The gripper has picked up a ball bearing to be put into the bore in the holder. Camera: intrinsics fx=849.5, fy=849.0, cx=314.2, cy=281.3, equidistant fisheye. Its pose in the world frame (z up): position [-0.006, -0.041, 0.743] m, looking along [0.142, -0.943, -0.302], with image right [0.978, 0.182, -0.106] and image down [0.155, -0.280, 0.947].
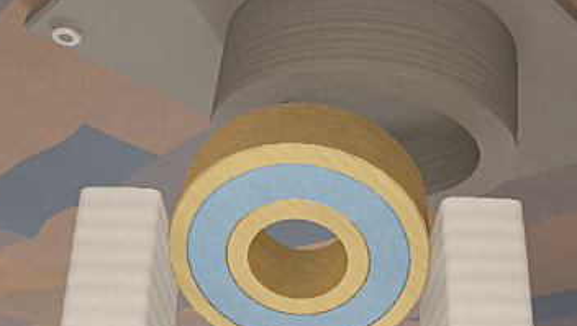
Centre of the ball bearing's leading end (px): (304, 212)
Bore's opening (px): (362, 152)
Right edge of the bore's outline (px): (477, 166)
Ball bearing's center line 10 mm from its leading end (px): (297, 259)
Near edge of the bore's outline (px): (372, 93)
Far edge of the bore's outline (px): (354, 198)
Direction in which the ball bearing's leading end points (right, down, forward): [0.07, -0.63, 0.78]
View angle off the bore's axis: 63.4°
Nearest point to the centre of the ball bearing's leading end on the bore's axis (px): (354, 230)
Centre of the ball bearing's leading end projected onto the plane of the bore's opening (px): (313, 132)

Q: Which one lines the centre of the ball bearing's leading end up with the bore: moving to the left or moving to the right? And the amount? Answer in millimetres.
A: 7 mm right

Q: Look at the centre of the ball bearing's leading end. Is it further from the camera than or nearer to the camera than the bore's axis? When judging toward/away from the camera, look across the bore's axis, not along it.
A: Nearer

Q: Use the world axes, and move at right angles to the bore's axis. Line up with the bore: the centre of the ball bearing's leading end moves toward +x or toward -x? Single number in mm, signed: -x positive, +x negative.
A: -8

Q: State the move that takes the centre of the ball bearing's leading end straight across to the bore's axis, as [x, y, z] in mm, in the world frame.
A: [7.5, -3.4, 0.0]

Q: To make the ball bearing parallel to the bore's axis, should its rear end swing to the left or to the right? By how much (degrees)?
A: 0.5° left

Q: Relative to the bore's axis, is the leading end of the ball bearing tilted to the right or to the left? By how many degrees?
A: 0.5° left

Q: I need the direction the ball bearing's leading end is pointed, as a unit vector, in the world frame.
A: [0.08, -0.54, -0.84]

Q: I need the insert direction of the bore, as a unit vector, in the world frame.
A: [0.00, 0.00, -1.00]

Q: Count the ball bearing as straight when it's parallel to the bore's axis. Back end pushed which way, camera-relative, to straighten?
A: Away from the camera.

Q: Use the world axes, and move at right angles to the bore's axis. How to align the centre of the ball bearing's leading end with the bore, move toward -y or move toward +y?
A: -y
